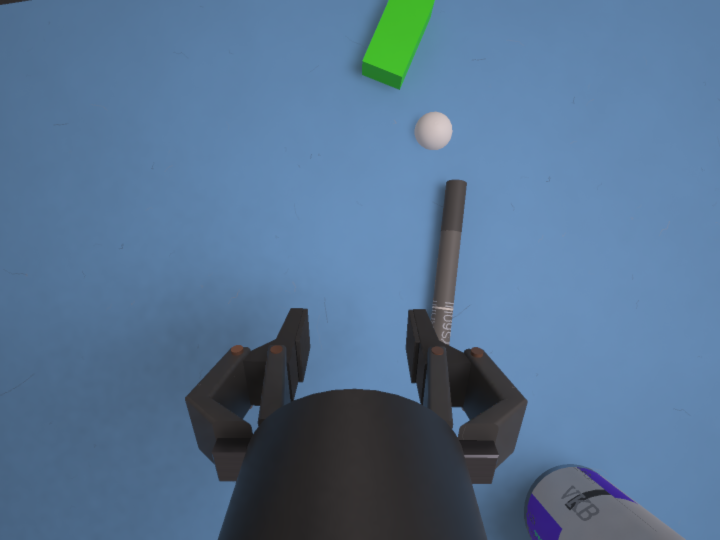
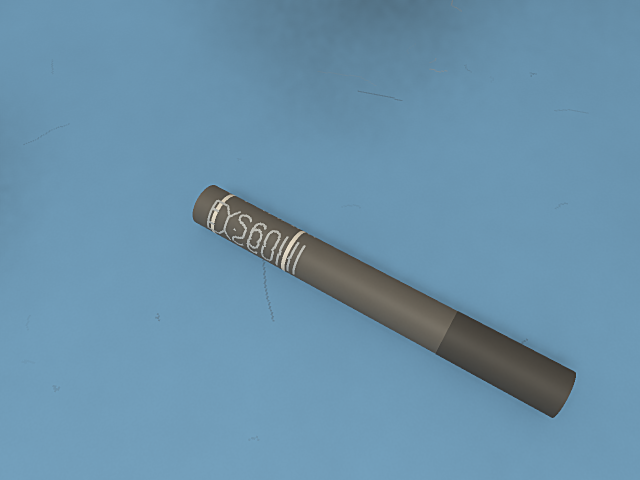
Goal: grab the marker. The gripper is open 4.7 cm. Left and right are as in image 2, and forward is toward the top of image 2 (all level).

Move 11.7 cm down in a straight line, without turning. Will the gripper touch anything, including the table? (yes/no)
yes
